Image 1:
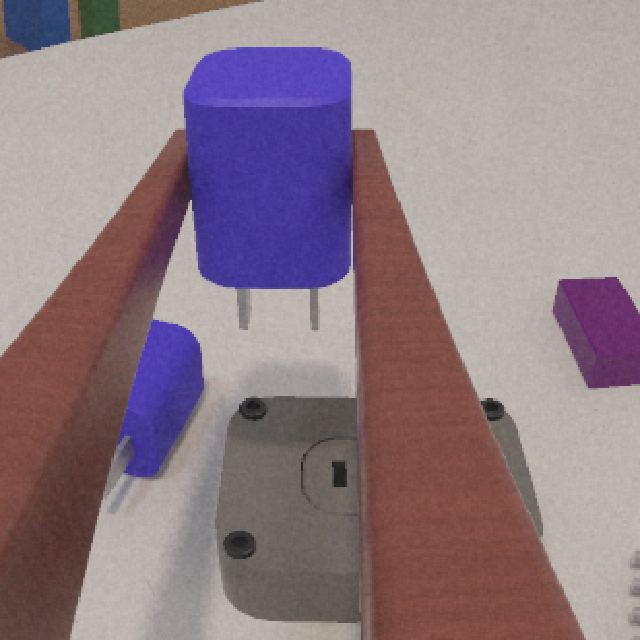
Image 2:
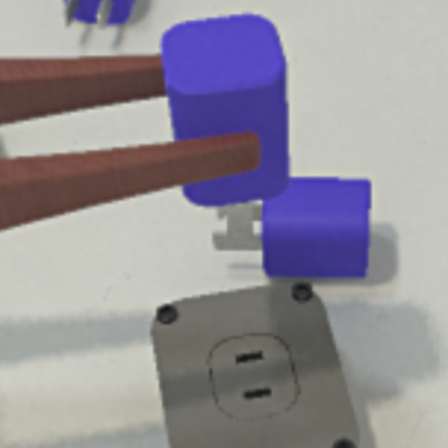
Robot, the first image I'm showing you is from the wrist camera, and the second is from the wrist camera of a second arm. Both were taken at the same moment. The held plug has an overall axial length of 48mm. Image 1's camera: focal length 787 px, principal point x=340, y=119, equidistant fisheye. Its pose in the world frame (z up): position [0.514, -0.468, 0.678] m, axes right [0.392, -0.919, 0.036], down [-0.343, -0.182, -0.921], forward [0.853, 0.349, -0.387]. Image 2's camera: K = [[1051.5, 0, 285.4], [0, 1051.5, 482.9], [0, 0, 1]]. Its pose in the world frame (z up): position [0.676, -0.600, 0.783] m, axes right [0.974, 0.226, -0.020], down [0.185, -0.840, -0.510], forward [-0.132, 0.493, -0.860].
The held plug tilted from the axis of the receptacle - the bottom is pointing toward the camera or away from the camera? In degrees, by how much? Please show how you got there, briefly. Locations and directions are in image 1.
If it were straight, the held plug would be seen about 52° from end-on
It's seen about 53° from end-on
Its top leans 53 - 52 = 1° away from the camera, so its bottom points toward the camera
Answer: 1° toward
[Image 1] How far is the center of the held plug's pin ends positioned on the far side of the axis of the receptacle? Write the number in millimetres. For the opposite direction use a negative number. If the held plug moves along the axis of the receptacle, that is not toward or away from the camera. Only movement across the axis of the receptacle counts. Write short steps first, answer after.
Image 1: bottom at x=280, y=321, receptacle at x=369, y=474
Image 2: bottom at x=236, y=219, receptacle at x=253, y=375
Let g be the gap along the axis, d the offset away from image 1's camera, and s the offset to the right in image 1
s ≈ -18.7 mm
In image 1 it looks 26.4 mm out along the axis: 0.66 g + 0.75 d + 0.06 s = 26.4
In image 2 it looks -1.0 mm across the axis (right is positive): 1.0 d + 0.08 s = -1.0
Solving: g = 41.1 mm, d = 0.5 mm
Answer: 0.5
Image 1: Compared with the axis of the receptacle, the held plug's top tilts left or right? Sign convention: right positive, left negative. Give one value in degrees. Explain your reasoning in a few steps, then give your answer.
Bottom at x=280, y=321
30 mm back along its center line: x=273, y=175
If it were straight, that would be at x=280, y=175
The difference has a component of 6.5 px left
At about 6.05 px/mm, that's 6.5 / 6.05 = 1.1 mm
Its top leans asin(1.1 / 30) = 2° that way, so its bottom points right
Answer: -2
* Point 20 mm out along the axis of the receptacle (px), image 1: x=375, y=408
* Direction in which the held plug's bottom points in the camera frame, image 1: [0.00, 0.92, 0.39]
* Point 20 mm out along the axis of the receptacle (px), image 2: x=249, y=329
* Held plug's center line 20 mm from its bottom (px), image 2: x=231, y=155
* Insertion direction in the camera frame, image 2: [0.02, 0.51, 0.86]
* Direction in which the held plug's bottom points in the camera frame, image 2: [0.03, 0.54, 0.84]
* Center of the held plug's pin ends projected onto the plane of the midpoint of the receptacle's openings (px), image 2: x=245, y=323
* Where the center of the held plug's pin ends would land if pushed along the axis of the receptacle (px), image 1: x=282, y=469
